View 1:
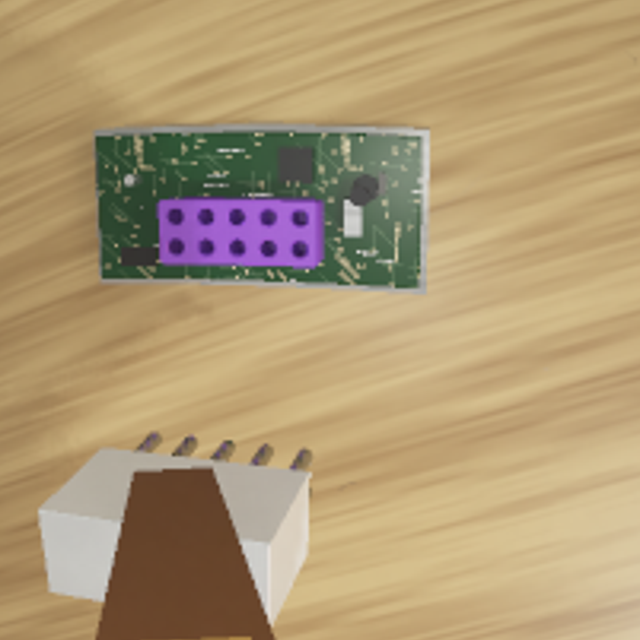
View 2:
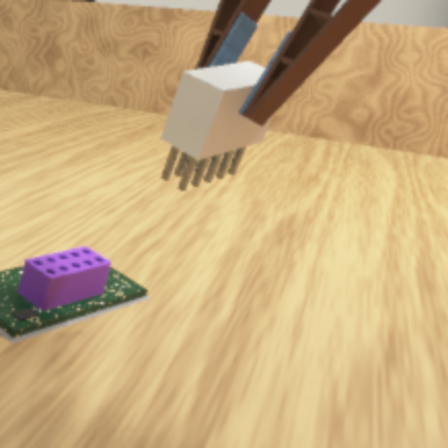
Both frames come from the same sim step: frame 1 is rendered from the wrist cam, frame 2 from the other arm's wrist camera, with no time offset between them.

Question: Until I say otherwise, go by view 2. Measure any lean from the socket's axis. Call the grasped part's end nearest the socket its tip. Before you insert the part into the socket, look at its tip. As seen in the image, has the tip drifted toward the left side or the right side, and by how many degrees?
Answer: The left side, 2 degrees
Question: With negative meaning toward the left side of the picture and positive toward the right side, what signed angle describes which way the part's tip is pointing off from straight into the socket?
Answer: -2°
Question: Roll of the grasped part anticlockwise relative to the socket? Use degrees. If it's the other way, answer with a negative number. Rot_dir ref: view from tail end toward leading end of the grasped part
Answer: 0
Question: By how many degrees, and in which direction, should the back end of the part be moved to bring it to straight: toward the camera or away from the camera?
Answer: 9°, away from the camera
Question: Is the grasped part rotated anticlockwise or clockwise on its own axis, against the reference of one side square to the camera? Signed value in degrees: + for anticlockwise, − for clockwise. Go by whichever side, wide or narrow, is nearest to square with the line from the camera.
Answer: -28
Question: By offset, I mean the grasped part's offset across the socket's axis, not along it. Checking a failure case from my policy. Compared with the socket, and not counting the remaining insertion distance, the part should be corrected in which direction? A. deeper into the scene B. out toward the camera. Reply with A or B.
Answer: A
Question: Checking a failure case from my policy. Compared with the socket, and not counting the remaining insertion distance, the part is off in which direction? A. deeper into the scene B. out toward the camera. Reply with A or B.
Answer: B
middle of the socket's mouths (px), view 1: (236, 232)
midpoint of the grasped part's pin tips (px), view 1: (229, 464)
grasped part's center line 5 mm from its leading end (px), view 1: (221, 474)
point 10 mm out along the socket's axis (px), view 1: (228, 235)
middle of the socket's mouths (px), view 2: (69, 260)
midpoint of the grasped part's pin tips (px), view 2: (198, 175)
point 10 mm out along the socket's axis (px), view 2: (74, 241)
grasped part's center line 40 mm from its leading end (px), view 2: (235, 80)
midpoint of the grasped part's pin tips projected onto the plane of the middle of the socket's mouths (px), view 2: (158, 305)
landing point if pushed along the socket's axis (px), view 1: (272, 395)
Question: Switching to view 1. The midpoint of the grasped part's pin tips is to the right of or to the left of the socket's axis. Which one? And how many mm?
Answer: right, 11 mm
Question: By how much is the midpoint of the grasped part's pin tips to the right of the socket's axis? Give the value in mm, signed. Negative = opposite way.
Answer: 11
